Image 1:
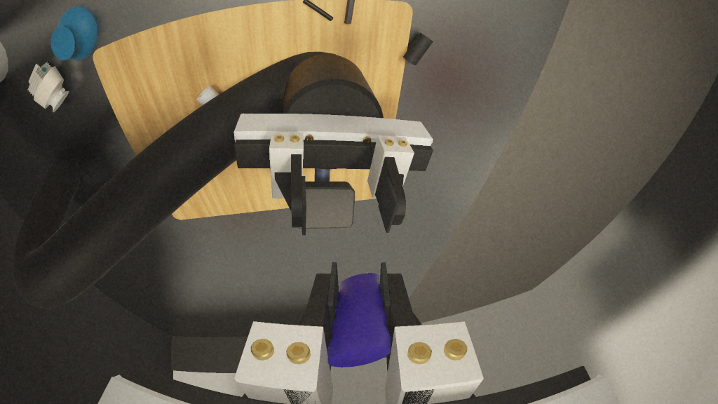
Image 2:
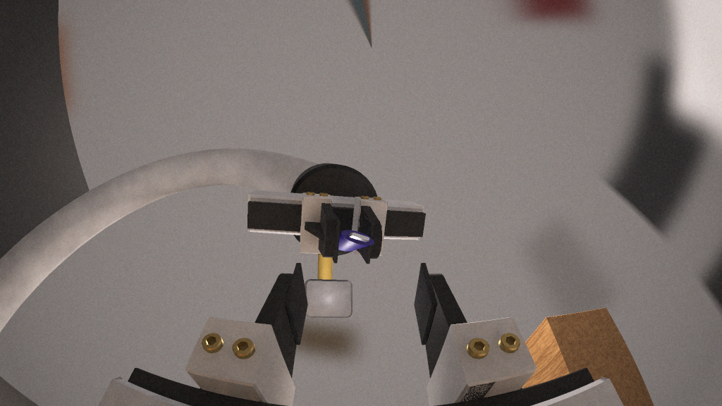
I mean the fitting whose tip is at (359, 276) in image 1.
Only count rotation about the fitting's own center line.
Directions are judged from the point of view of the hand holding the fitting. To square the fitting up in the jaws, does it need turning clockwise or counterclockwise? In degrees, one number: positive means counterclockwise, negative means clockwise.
-16
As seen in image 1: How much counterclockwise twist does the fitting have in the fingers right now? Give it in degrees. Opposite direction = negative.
+16
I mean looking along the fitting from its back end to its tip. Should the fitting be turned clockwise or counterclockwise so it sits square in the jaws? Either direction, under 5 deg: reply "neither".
clockwise
